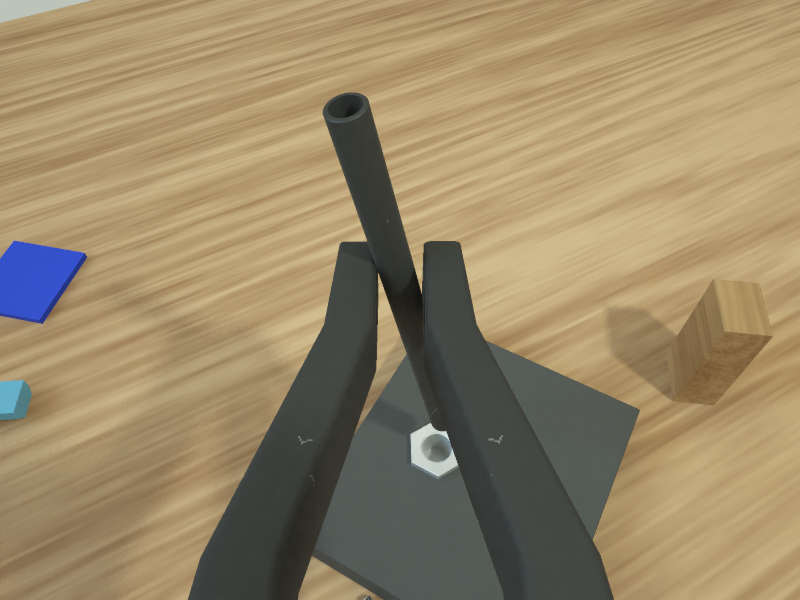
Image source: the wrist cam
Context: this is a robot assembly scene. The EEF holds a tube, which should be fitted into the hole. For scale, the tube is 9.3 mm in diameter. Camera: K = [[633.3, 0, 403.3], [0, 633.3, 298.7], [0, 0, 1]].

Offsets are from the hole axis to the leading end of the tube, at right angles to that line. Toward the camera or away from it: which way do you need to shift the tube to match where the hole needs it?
Toward

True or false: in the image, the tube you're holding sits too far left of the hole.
False

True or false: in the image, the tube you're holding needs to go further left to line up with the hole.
True

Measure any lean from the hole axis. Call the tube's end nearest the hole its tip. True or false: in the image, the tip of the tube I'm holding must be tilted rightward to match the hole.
False
